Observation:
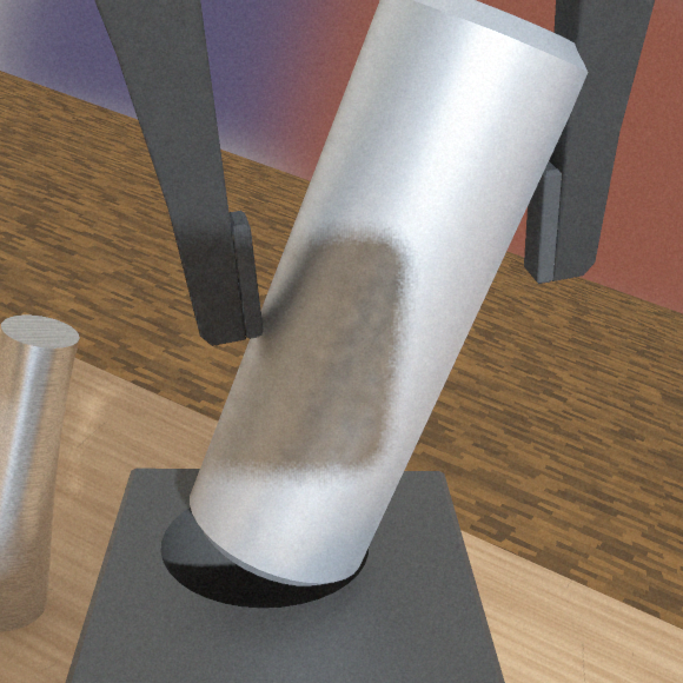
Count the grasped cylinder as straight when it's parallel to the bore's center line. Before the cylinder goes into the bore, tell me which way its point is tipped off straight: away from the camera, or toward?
Toward

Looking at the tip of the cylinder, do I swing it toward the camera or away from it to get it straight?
Away

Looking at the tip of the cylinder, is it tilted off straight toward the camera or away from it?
Toward

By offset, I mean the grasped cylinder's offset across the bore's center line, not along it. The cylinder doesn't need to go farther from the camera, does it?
Yes, it does.

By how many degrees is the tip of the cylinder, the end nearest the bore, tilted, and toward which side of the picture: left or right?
20° to the left

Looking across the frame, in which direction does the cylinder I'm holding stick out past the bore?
To the right.
